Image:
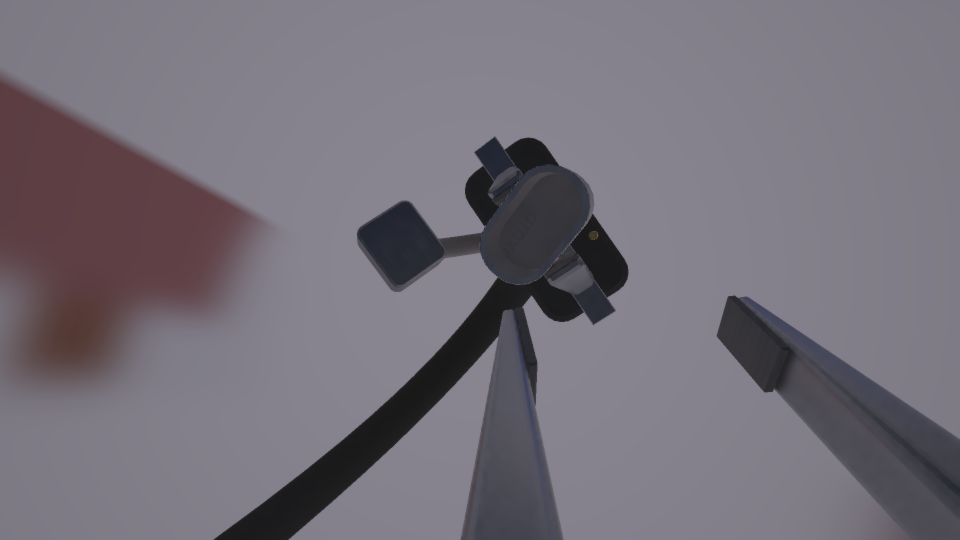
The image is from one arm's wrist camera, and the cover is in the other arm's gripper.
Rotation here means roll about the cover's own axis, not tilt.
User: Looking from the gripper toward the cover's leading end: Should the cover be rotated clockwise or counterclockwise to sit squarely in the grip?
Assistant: Counterclockwise
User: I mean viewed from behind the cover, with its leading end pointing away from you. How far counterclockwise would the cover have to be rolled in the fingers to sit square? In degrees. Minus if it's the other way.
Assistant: 17
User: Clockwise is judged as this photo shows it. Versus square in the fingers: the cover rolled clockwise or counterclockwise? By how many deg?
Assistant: Counterclockwise, 17°
